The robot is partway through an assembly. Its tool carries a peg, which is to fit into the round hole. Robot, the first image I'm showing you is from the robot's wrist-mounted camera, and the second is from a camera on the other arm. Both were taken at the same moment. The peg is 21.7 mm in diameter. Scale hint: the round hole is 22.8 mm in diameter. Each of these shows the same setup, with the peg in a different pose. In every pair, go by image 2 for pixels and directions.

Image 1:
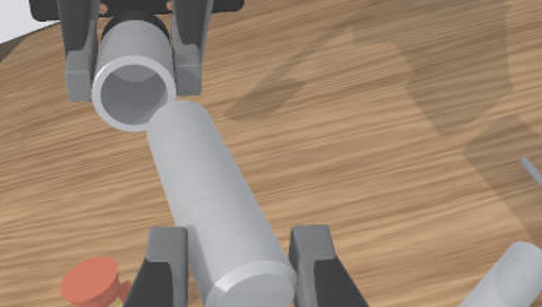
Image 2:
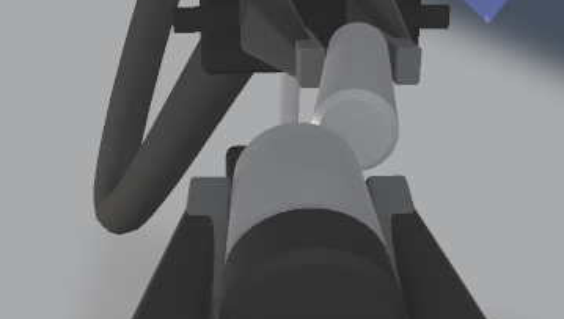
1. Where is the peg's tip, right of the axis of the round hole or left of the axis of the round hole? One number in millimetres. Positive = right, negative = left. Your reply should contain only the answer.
15.4
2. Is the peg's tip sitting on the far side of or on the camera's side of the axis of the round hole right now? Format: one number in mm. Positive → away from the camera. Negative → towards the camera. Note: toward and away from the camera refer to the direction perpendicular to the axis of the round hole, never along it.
-3.1
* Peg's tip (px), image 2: [354, 134]

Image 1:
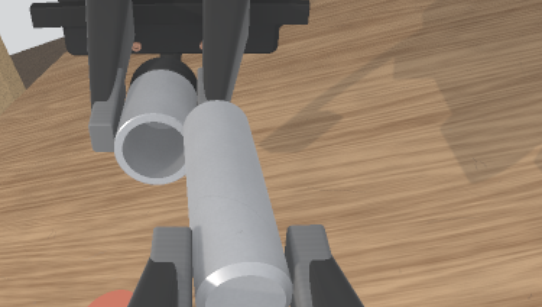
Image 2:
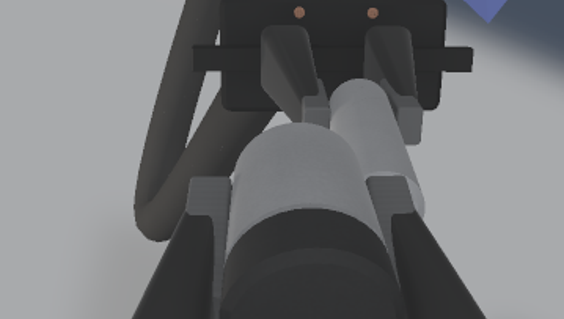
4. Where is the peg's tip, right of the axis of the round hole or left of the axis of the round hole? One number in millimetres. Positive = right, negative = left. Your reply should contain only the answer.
17.4
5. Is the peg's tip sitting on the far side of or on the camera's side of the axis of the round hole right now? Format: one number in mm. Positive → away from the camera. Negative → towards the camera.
15.9
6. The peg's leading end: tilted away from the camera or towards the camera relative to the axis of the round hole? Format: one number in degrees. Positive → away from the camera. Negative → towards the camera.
-1.1
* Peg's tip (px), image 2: [382, 215]

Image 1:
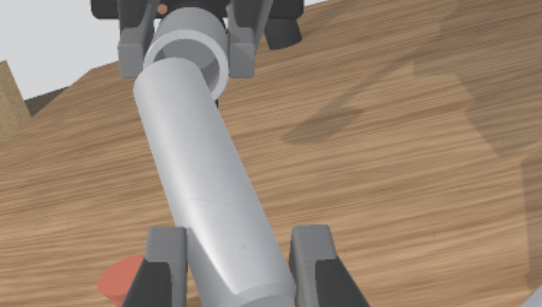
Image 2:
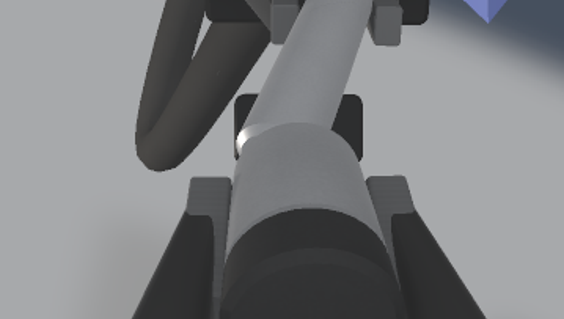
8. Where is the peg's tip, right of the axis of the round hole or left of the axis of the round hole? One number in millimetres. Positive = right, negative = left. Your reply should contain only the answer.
-5.2
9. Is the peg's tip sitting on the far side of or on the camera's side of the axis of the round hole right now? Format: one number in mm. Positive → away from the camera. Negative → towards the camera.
1.9
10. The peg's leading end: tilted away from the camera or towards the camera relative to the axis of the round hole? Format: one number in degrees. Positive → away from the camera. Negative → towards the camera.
22.7
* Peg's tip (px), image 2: [274, 160]
